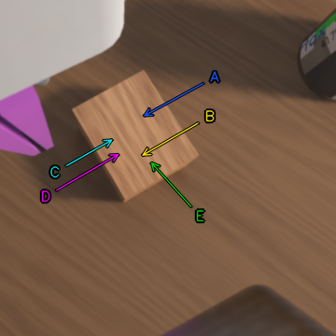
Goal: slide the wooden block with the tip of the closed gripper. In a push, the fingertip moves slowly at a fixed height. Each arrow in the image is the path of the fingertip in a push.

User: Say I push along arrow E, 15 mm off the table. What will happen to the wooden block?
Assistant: It slides along with almost no turn.
